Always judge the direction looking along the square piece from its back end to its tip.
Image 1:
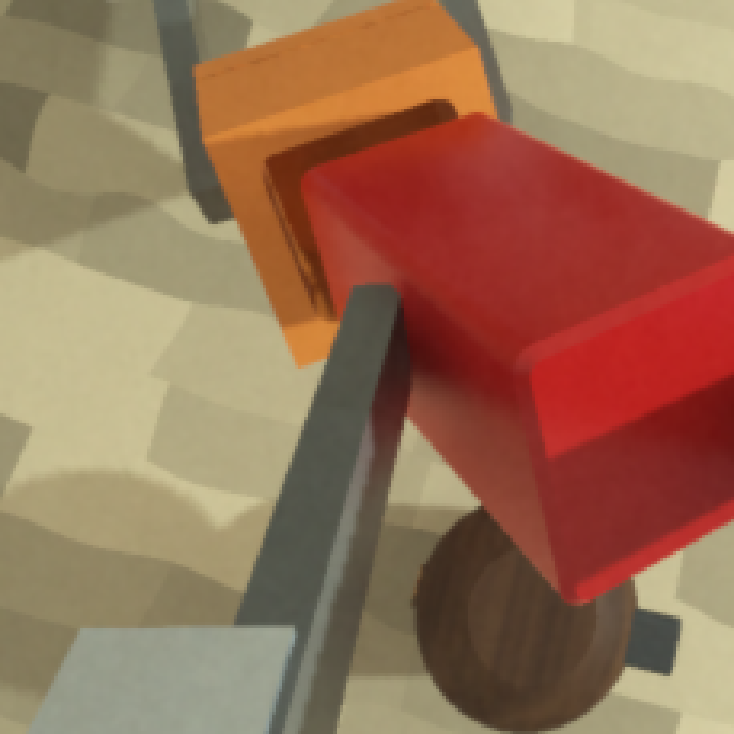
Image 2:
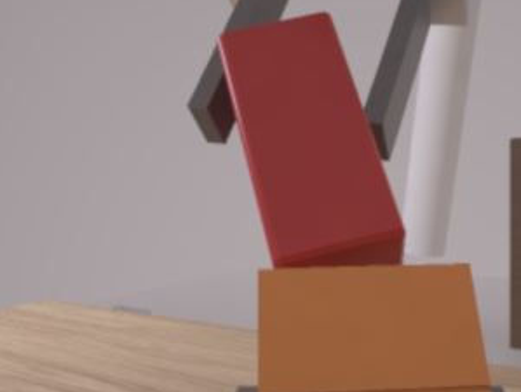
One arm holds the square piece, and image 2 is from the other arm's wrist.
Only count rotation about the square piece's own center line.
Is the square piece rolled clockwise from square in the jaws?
No
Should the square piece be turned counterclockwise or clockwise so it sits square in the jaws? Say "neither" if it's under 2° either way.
Clockwise
